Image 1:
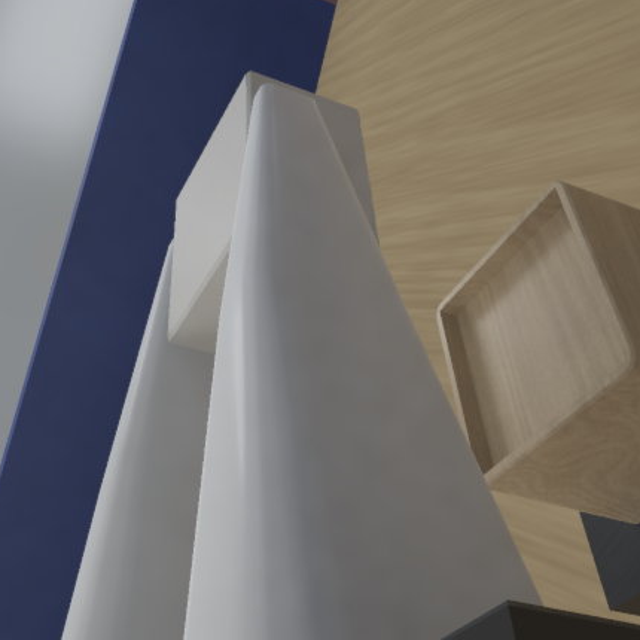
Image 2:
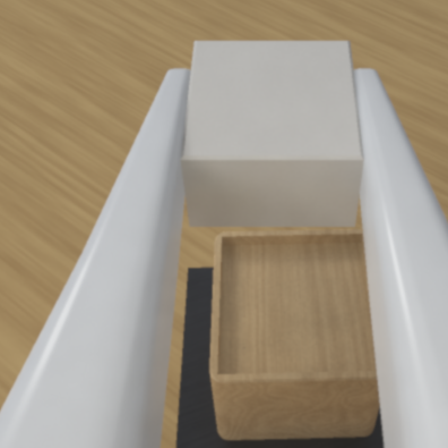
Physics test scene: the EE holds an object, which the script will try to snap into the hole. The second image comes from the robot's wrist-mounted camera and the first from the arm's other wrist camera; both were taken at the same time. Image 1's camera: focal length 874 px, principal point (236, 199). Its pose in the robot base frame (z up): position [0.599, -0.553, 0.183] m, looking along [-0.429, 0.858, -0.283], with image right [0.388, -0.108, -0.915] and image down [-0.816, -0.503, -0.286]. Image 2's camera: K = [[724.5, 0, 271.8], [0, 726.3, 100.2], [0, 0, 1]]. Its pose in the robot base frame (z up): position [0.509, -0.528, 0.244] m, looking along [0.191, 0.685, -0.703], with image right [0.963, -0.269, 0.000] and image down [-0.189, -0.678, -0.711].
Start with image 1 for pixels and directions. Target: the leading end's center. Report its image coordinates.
(322, 240)

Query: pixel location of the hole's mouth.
(517, 331)

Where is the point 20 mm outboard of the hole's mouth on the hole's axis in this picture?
(412, 300)

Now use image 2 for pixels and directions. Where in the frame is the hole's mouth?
(295, 298)

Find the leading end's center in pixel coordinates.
(272, 164)

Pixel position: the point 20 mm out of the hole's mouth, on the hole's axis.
(297, 249)

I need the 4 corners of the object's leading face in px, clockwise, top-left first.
(203, 112), (341, 112), (351, 225), (192, 225)

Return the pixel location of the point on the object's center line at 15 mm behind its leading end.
(272, 115)

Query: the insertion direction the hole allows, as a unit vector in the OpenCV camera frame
[0.00, 0.71, 0.70]

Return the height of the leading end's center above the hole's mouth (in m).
0.032

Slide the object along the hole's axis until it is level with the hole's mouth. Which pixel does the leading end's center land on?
(272, 250)

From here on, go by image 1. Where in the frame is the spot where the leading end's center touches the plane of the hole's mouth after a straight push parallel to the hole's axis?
(482, 289)

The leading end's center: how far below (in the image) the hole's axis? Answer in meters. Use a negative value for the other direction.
-0.005

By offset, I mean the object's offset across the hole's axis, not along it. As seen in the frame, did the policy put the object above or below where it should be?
Above

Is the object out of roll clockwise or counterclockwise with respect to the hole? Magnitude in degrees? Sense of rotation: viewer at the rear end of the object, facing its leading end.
1° clockwise

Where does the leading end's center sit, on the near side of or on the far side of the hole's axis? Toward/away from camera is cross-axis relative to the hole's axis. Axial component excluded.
far side

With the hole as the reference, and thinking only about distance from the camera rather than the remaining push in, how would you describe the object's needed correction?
Closer to the camera

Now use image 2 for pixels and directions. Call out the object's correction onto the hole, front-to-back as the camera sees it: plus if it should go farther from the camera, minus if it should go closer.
-13 mm

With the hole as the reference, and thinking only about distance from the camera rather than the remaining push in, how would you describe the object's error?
Further from the camera than the target
